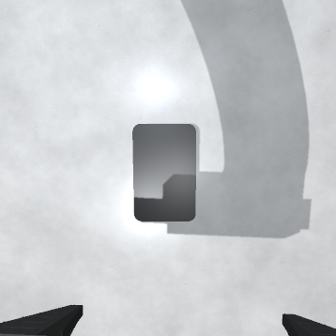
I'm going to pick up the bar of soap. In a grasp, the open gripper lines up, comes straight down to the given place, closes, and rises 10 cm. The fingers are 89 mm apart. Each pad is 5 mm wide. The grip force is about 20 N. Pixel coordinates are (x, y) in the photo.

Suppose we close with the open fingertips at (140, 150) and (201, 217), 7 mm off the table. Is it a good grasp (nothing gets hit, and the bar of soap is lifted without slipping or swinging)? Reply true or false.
false
